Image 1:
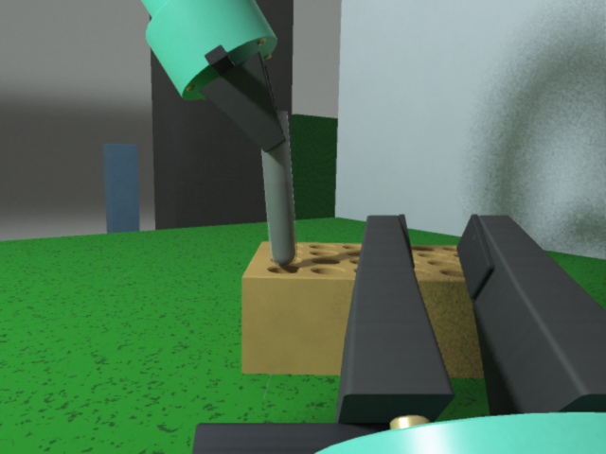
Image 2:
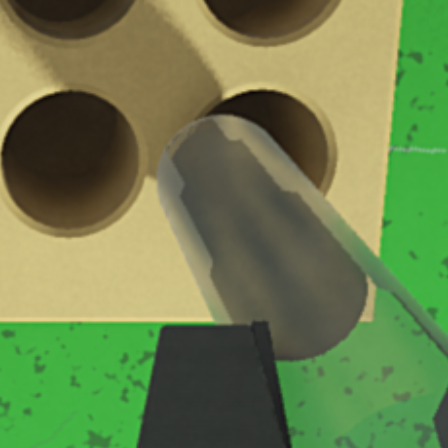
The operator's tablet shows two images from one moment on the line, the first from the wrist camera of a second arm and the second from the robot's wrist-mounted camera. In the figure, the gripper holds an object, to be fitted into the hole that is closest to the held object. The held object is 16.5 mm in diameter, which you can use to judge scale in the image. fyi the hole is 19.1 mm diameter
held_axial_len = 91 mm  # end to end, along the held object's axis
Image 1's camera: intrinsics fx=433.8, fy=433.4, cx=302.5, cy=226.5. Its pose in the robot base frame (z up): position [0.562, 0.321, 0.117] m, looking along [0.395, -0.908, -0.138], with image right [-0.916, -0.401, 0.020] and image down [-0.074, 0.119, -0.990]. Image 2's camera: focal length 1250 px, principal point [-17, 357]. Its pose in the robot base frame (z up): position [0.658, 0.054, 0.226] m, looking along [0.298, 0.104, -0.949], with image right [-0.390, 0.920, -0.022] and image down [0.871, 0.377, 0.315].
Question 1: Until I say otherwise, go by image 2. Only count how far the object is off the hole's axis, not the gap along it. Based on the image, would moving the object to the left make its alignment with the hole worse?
Yes
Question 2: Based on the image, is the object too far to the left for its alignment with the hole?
Yes
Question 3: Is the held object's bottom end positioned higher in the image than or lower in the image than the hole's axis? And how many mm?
0.3 mm lower
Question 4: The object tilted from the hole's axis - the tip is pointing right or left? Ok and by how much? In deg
1° left
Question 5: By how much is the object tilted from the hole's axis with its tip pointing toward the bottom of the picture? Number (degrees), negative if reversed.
-5
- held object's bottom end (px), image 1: [284, 266]
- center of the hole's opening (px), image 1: [284, 269]
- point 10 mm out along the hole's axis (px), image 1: [285, 252]
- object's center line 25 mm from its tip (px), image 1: [281, 225]
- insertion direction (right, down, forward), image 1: [-0.02, 0.99, 0.14]
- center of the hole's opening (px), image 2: [259, 161]
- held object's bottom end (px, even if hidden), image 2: [209, 163]
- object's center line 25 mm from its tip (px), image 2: [245, 218]
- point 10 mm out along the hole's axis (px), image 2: [273, 174]
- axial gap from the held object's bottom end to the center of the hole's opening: 0.3 mm
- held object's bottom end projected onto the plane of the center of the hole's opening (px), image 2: [209, 163]
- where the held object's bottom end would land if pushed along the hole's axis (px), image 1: [284, 266]
